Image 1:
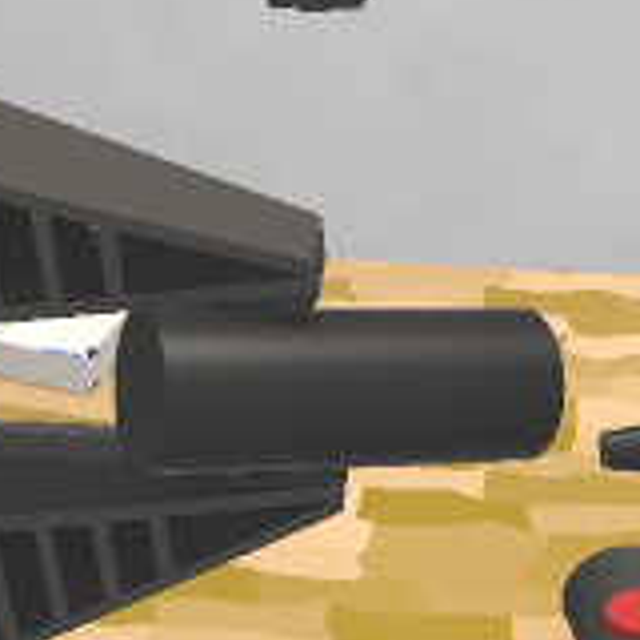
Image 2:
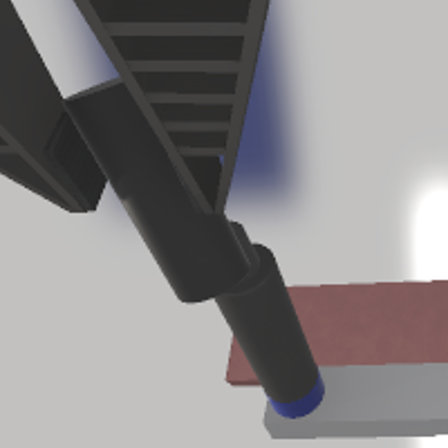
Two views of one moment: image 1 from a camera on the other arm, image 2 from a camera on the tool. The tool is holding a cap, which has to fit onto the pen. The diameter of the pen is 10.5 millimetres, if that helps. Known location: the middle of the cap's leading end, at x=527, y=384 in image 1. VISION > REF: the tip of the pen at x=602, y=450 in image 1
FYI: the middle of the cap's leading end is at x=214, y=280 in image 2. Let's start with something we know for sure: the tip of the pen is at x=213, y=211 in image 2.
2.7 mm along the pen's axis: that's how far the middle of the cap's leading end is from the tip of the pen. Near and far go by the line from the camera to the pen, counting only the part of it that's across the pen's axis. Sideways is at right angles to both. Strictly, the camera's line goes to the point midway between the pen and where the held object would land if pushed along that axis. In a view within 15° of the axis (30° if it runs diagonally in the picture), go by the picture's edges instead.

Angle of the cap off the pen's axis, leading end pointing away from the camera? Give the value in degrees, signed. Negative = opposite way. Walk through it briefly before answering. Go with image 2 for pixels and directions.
If it were straight, the cap would be seen about 45° from end-on
It's seen about 67° from end-on
Its rear end leans 67 - 45 = 22° away from the camera, so its leading end points toward the camera
Answer: -22
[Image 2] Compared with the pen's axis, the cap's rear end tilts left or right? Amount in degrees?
Left, 1°
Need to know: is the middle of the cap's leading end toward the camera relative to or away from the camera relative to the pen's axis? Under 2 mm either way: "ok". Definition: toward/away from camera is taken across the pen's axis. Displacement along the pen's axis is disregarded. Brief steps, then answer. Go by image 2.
Image 2: leading end at x=214, y=280, pen at x=213, y=211
Image 1: leading end at x=527, y=384, pen at x=602, y=450
Let g be the gap along the axis, d the offset away from image 2's camera, and s the offset to the right in image 2
s ≈ -5.9 mm
In image 2 it looks -12.2 mm out along the axis: 0.78 g + 0.63 d + 0.02 s = -12.2
In image 1 it looks 6.7 mm out along the axis: 0.98 g - 0.18 d + 0.01 s = 6.7
Solving: g = 2.7 mm, d = -22.6 mm
Answer: Toward
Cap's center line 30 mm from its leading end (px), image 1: x=234, y=389
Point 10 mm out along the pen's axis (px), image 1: x=485, y=457
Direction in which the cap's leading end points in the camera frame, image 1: [0.85, 0.04, 0.52]
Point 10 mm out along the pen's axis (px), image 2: x=197, y=177
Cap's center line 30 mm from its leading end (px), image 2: x=135, y=135
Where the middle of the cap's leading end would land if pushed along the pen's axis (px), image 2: x=219, y=289
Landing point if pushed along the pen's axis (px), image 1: x=555, y=382
